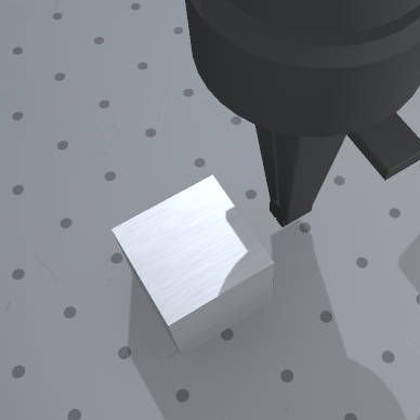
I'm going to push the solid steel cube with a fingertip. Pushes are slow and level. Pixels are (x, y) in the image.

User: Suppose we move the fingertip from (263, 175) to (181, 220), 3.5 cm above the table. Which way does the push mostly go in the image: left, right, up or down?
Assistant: left

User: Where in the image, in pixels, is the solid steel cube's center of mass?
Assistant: (196, 267)

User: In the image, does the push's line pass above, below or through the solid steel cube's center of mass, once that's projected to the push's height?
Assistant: Above it

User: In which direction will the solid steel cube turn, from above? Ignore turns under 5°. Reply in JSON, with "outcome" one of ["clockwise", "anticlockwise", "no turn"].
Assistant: {"outcome": "anticlockwise"}
